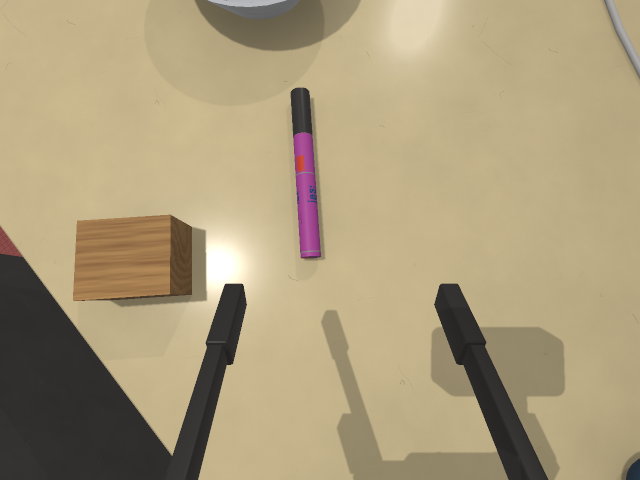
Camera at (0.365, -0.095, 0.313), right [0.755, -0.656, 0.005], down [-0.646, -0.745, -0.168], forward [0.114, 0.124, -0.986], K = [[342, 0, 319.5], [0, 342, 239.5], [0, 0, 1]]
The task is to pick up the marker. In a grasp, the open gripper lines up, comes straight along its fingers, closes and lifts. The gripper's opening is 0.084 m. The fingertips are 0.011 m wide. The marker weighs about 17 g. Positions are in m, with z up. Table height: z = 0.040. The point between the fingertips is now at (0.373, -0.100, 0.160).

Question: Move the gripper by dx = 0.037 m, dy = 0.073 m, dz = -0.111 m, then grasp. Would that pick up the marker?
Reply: Yes.

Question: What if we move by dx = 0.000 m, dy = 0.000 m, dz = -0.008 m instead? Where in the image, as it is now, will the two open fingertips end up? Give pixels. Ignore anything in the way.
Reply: (249, 294) and (430, 294)

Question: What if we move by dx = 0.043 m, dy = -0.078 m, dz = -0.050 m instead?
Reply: (408, 350) and (555, 349)
